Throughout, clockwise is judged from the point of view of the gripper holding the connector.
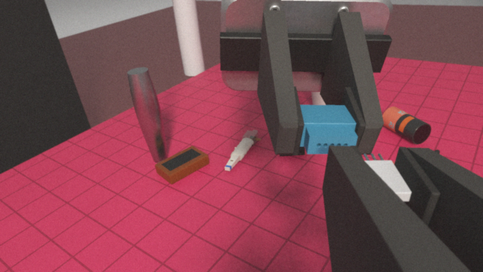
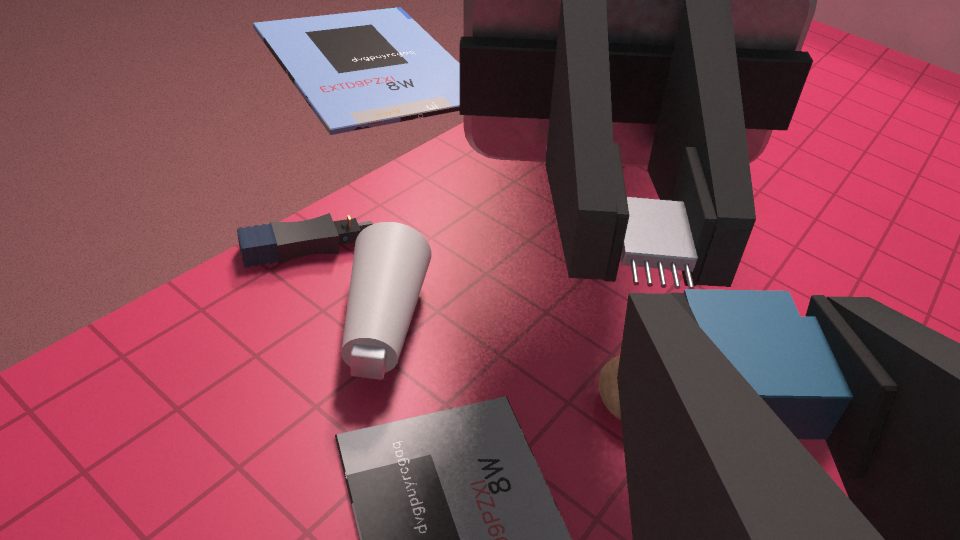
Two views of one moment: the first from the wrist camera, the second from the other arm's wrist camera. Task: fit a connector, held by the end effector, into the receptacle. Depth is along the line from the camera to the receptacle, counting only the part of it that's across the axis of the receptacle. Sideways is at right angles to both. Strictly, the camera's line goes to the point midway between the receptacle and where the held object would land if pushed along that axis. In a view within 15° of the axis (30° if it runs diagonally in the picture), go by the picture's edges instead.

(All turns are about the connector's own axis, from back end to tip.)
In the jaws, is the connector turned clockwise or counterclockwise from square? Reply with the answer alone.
Counterclockwise
